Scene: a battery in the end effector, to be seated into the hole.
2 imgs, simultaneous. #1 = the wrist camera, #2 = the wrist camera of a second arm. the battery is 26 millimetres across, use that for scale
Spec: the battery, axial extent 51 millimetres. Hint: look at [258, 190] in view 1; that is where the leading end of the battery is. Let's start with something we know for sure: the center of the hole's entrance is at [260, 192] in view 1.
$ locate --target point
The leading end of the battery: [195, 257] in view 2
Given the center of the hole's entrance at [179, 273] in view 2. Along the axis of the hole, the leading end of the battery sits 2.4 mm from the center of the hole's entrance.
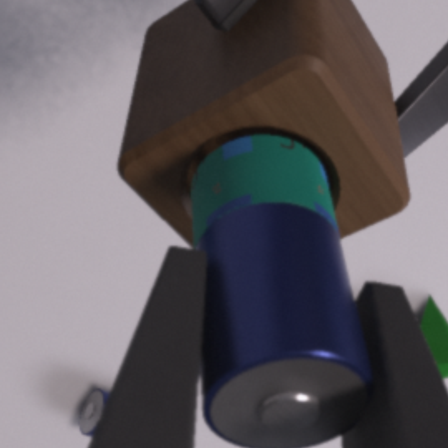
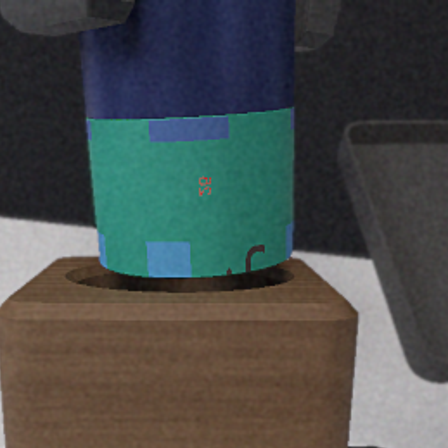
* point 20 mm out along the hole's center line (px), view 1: [258, 265]
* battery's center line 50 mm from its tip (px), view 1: [289, 407]
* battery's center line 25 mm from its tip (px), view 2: [187, 52]
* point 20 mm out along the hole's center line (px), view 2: [179, 118]
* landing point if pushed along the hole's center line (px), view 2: [195, 275]
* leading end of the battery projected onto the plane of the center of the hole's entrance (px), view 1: [259, 182]
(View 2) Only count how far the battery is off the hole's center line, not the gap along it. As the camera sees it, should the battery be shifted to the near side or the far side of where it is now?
the far side
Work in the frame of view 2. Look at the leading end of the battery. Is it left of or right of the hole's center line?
right
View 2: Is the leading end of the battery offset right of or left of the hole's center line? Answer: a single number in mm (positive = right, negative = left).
2
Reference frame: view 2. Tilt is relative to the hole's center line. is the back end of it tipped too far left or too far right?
left
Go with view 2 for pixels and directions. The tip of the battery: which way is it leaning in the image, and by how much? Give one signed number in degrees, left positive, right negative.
-3°
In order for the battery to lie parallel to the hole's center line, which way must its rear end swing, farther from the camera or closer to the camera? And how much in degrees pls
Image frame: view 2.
farther, 5°
